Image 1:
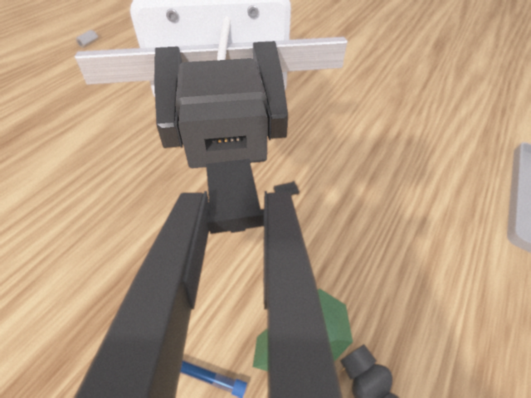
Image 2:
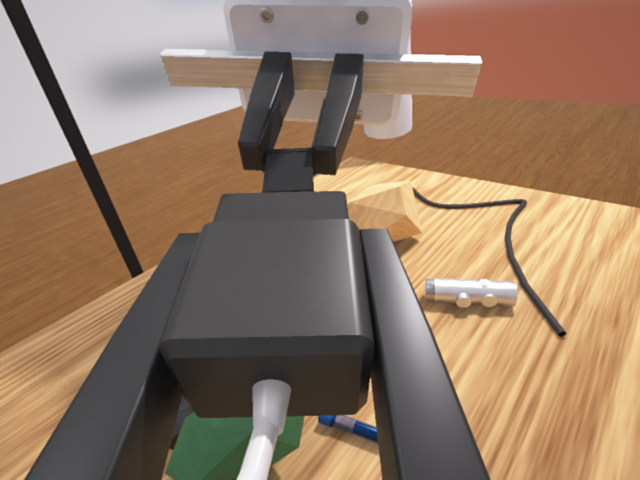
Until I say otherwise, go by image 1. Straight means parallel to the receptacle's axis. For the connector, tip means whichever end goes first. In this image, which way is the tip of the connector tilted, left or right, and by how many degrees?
Left, 2 degrees
